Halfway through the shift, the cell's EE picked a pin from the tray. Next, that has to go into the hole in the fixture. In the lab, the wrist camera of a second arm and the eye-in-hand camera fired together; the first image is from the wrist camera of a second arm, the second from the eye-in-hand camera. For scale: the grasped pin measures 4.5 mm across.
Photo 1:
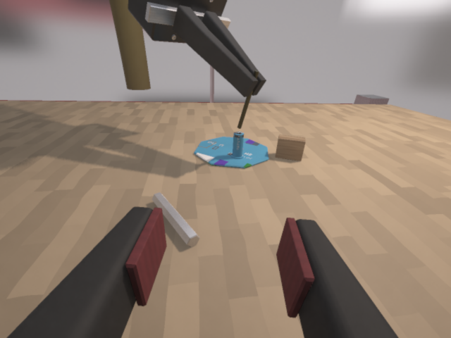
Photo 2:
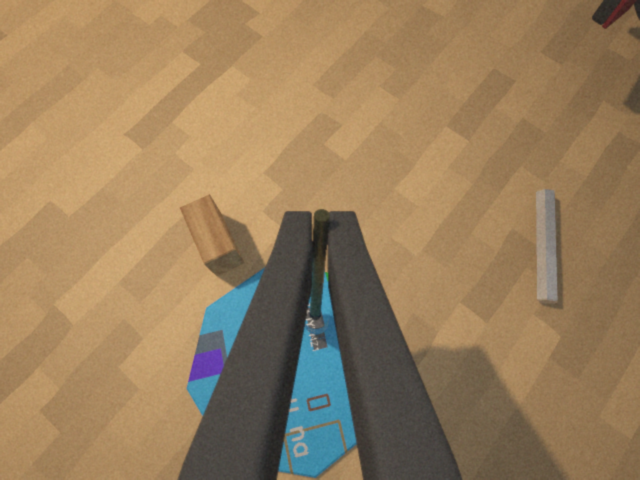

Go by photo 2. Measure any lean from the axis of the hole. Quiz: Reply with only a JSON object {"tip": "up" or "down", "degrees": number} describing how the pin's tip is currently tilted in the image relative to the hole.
{"tip": "down", "degrees": 17}

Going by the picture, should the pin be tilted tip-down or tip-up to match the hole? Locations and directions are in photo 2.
tip-up

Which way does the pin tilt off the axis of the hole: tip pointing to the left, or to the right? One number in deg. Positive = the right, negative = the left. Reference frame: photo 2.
-2

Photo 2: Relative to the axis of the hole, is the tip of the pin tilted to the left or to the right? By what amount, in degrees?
left, 2°
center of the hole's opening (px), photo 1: (238, 133)
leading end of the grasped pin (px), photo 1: (239, 127)
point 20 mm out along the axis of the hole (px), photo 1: (240, 115)
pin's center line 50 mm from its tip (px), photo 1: (253, 82)
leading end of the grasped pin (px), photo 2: (315, 311)
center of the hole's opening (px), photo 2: (315, 313)
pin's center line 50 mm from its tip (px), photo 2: (320, 237)
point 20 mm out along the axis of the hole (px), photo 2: (315, 306)
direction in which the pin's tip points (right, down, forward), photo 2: [-0.04, 0.58, 0.81]
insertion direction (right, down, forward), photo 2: [0.00, 0.31, 0.95]
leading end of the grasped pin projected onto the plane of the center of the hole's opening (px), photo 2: (315, 313)
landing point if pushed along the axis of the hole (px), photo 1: (238, 133)
